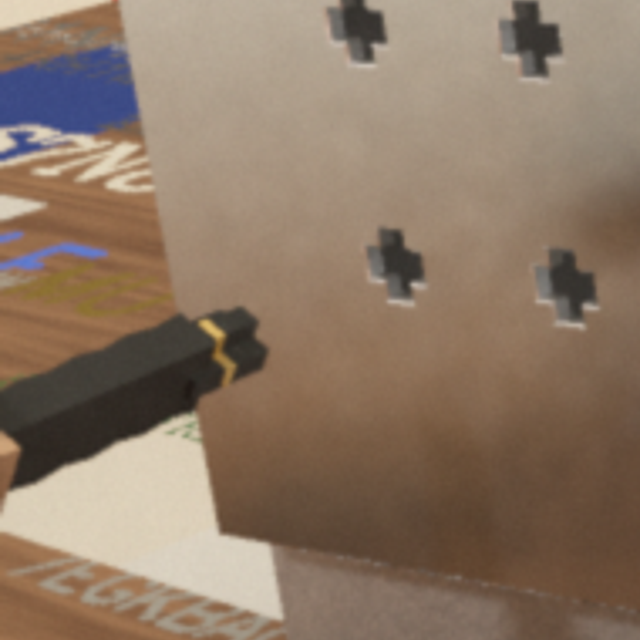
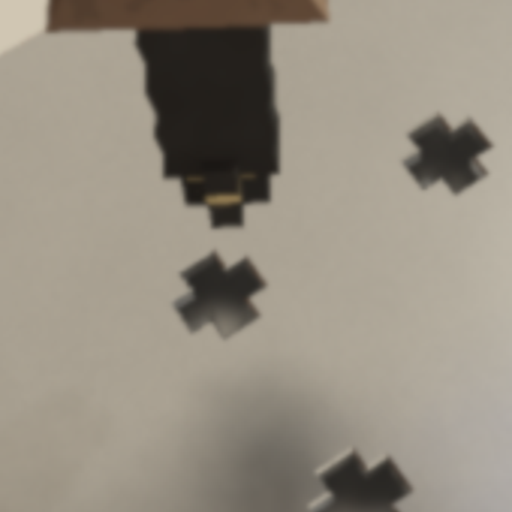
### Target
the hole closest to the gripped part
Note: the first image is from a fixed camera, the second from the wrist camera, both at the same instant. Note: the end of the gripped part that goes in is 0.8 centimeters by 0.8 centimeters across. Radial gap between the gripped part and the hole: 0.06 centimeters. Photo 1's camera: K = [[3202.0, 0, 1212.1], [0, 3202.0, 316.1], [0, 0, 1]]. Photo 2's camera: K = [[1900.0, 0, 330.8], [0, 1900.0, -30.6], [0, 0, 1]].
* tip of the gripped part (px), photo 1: (243, 338)
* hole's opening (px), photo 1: (394, 266)
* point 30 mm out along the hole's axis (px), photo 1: (212, 344)
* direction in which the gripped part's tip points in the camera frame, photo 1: [0.49, -0.31, 0.81]
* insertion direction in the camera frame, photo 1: [0.49, -0.31, 0.81]
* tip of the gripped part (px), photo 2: (228, 191)
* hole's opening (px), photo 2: (218, 293)
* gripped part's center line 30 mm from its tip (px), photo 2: (202, 18)
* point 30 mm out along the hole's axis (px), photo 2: (195, 158)
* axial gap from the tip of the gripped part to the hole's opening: 29.1 mm
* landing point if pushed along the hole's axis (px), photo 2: (247, 318)
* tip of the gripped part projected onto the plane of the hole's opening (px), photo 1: (418, 262)
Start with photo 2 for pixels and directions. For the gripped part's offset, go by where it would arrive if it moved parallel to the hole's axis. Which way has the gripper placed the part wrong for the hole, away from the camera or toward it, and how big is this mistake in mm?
Toward the camera, 3.5 mm.
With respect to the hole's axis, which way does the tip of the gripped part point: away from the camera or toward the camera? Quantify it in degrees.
0 degrees
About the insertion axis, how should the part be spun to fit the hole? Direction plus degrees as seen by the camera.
CCW 32°
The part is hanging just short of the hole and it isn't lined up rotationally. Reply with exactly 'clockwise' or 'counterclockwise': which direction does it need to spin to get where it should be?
counterclockwise
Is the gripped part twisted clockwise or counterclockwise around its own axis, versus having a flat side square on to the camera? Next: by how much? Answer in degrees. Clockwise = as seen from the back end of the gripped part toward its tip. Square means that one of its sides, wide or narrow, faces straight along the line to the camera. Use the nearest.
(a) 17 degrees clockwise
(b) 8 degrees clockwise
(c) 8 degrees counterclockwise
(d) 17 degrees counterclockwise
b
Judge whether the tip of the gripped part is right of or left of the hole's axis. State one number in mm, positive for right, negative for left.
2.6
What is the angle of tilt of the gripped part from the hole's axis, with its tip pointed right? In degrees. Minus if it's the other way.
0
